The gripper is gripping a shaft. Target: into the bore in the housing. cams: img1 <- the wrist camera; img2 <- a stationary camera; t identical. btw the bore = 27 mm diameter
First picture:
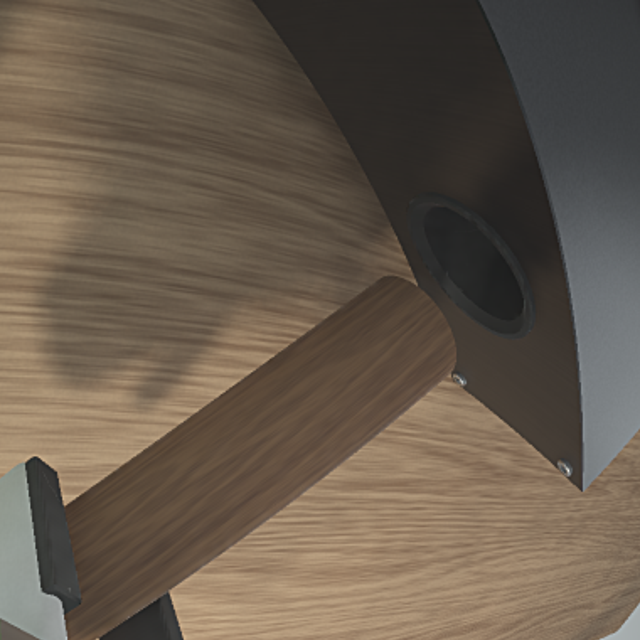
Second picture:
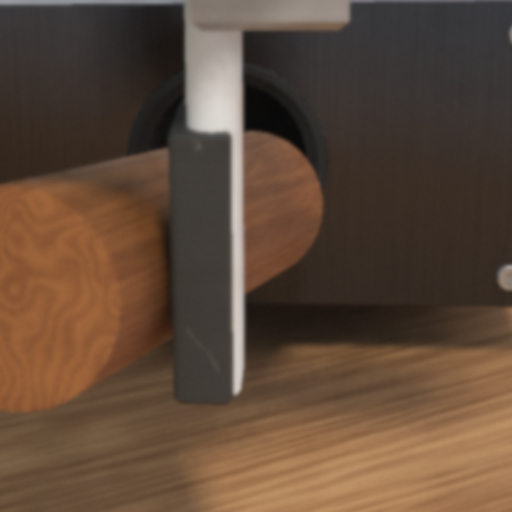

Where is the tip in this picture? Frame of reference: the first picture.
(413, 327)

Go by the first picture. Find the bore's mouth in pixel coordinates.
(466, 269)

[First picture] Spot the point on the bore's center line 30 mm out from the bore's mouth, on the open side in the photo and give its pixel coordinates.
(366, 362)

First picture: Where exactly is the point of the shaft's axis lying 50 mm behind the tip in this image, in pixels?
(226, 470)

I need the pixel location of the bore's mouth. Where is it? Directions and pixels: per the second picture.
(226, 163)

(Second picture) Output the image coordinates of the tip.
(250, 205)

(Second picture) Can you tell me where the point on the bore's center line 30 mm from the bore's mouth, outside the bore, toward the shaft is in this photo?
(213, 204)

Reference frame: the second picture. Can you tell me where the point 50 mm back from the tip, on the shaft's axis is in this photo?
(154, 243)

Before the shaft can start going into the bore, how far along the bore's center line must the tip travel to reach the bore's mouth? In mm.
15.8 mm

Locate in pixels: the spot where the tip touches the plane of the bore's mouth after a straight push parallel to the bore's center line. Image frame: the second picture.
(255, 183)

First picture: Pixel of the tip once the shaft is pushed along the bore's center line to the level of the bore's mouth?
(461, 282)

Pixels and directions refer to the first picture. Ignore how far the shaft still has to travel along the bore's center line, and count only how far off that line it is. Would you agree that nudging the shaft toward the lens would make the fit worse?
No

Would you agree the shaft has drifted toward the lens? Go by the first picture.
No

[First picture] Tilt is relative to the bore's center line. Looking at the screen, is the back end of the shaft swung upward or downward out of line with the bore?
upward

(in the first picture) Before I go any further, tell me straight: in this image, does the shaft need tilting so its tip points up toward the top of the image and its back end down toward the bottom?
Yes

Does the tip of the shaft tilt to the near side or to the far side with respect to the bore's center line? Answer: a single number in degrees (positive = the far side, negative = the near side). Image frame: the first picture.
14
